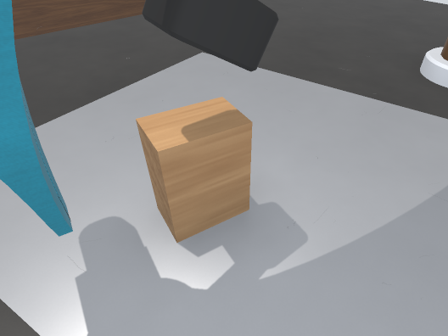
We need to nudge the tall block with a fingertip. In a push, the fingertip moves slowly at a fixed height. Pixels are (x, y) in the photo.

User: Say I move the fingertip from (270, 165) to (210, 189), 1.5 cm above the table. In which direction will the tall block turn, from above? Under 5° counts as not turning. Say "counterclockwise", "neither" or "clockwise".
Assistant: neither
